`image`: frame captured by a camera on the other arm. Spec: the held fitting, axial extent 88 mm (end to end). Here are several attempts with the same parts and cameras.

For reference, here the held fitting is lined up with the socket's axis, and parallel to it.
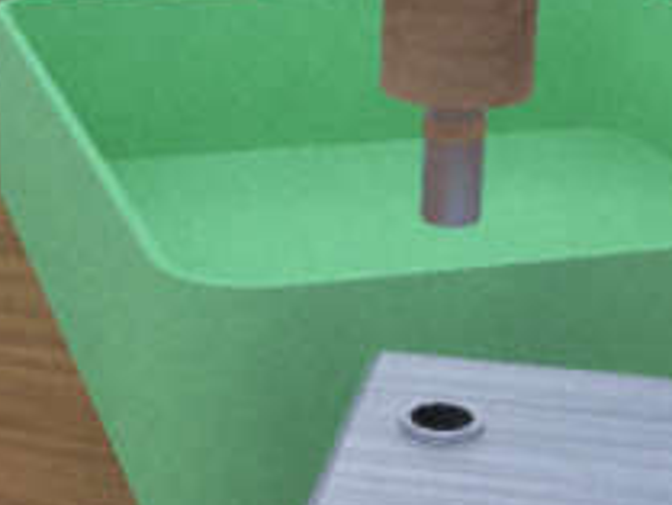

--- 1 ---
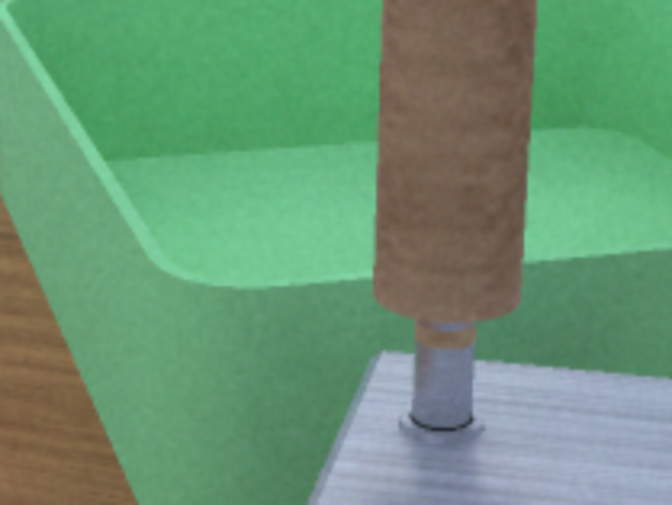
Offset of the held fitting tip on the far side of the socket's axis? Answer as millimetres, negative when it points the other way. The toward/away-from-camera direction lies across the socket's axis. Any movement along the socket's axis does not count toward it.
0.0

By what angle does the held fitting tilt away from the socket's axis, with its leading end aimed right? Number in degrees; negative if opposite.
0
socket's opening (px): [441, 416]
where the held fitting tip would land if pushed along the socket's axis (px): [441, 416]

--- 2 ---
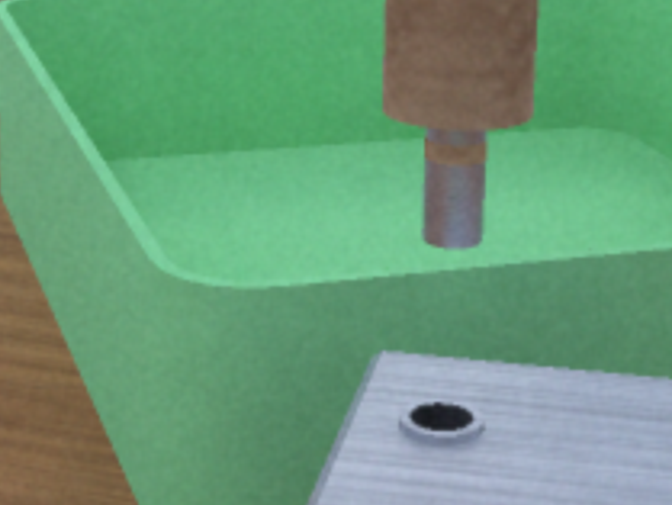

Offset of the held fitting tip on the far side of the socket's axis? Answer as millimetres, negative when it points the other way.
1.6

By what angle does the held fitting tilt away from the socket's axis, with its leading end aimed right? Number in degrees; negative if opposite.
0
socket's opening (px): [441, 416]
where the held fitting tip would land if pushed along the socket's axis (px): [444, 411]

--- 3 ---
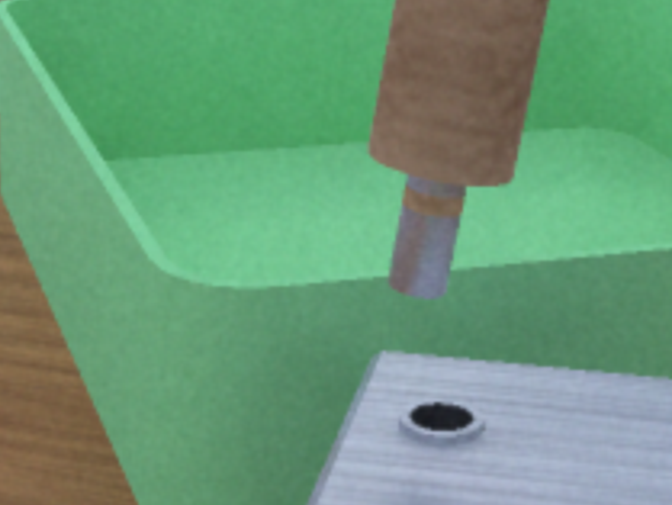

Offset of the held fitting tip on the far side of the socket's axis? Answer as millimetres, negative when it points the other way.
2.9

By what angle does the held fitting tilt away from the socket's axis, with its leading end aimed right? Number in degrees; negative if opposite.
-8
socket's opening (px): [441, 416]
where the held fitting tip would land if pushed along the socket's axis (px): [411, 405]
